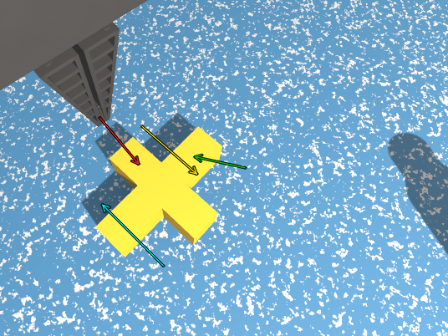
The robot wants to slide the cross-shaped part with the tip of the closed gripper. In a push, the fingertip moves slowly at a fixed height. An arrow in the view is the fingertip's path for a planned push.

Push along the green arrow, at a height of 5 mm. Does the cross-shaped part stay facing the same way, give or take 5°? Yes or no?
No

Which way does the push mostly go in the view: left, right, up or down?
left

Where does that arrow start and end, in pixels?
From [245, 167] to [194, 156]
